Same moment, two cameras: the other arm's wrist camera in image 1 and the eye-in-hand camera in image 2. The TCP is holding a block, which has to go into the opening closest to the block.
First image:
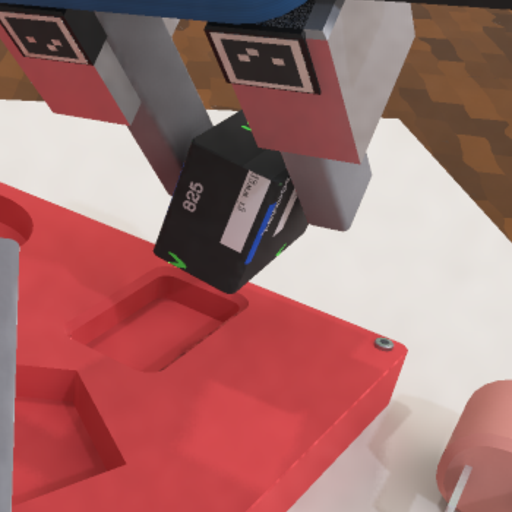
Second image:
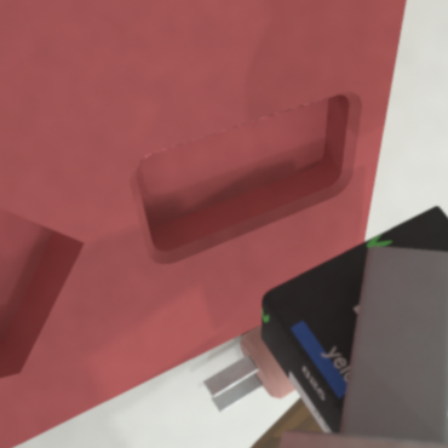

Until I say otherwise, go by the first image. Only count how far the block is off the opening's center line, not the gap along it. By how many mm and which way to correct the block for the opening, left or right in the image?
14.4 mm left
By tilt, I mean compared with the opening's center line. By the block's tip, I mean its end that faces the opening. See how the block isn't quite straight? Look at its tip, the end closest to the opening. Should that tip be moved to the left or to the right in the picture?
Right
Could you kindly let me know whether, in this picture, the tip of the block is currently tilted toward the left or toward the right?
The tip is tilted toward the left.
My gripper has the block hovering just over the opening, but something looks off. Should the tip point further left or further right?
Further right.
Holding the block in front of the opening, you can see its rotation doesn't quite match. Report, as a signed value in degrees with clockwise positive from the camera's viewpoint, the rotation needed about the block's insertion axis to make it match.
+4 degrees
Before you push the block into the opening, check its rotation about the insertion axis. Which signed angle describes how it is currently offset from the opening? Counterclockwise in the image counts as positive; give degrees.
+4°
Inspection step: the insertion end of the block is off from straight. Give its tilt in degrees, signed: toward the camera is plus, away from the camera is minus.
-4°
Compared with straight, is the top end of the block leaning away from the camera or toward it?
Toward
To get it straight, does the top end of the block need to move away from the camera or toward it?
Away
